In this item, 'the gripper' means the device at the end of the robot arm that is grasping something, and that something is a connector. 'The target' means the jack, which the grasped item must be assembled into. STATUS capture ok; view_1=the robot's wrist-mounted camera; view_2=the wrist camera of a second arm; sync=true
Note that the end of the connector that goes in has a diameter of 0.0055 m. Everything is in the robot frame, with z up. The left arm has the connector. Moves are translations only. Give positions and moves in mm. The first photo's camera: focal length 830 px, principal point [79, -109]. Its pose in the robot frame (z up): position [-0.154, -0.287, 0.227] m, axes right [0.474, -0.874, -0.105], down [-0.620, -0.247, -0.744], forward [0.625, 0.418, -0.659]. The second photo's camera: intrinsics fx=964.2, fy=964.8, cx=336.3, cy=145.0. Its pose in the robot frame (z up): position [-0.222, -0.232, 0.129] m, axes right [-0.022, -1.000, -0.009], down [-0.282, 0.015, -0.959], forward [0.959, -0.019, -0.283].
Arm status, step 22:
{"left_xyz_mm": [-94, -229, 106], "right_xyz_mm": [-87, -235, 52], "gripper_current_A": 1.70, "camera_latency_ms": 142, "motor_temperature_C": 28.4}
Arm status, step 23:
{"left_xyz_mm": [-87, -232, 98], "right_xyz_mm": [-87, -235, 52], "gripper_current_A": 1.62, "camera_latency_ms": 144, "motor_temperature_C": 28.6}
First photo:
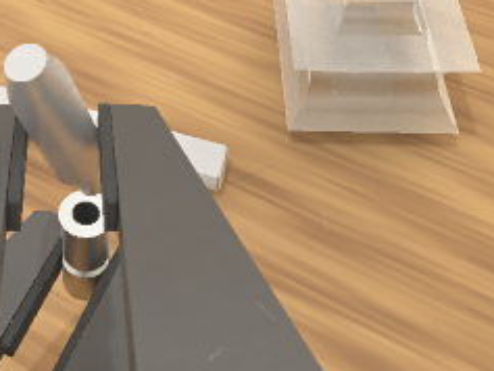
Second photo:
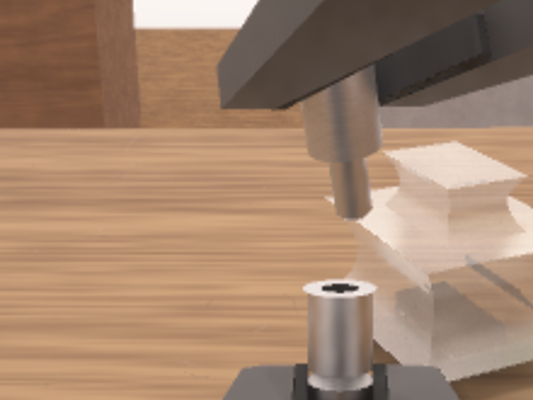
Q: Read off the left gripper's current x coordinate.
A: -87 mm
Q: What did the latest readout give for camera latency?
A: 144 ms
